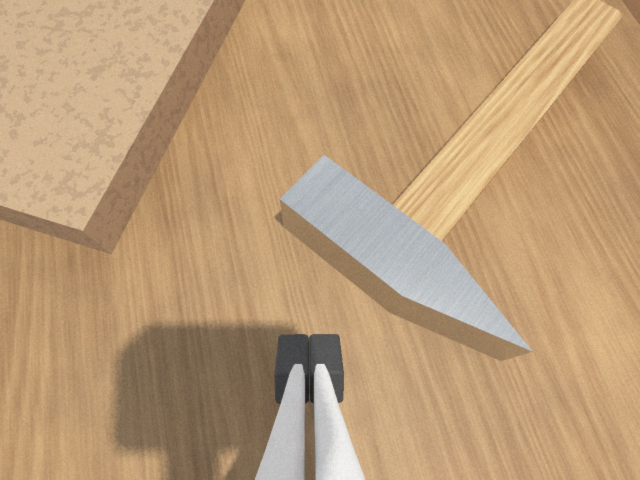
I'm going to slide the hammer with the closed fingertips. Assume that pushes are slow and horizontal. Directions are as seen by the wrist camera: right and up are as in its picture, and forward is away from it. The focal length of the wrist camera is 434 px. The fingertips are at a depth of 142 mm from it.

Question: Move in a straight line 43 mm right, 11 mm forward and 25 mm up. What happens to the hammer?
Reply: It slides, and turns counterclockwise by about 30° (seen from above).

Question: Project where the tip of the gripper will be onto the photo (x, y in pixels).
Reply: [430, 269]

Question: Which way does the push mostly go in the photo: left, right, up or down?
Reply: right

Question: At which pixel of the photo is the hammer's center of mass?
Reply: [395, 237]
